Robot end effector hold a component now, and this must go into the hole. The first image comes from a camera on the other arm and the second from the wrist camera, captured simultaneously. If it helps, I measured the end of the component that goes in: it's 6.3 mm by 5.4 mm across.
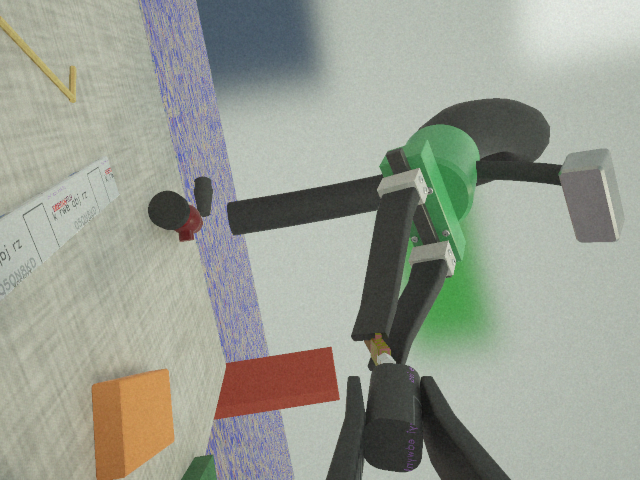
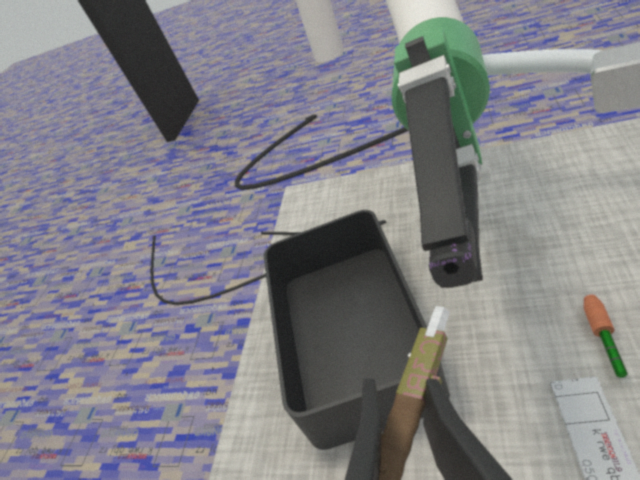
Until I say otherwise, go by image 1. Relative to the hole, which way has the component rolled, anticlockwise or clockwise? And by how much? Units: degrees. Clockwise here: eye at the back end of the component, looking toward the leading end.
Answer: 3° clockwise
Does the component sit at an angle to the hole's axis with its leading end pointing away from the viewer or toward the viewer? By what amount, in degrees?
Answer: 19° toward
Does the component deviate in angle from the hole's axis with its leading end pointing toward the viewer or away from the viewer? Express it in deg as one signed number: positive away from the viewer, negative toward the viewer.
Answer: -19
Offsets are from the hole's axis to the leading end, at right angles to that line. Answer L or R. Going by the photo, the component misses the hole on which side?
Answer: L
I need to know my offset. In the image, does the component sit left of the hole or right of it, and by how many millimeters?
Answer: Left of it, 4.8 mm
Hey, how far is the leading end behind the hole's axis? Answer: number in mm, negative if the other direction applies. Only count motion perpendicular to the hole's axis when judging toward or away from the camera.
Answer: 4.7
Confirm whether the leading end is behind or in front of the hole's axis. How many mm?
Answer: 4.7 mm behind
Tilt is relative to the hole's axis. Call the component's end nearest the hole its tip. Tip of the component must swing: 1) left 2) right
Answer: 1
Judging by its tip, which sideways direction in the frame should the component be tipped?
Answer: Left
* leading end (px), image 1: (388, 365)
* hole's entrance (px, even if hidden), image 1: (400, 385)
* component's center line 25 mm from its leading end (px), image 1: (379, 352)
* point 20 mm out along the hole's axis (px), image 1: (401, 355)
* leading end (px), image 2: (441, 310)
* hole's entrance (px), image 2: (450, 268)
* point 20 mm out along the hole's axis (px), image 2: (450, 300)
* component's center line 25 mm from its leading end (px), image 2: (421, 369)
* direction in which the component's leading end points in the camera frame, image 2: [0.43, -0.71, 0.55]
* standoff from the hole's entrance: 19.2 mm
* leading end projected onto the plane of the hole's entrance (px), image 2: (442, 279)
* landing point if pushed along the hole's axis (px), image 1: (386, 395)
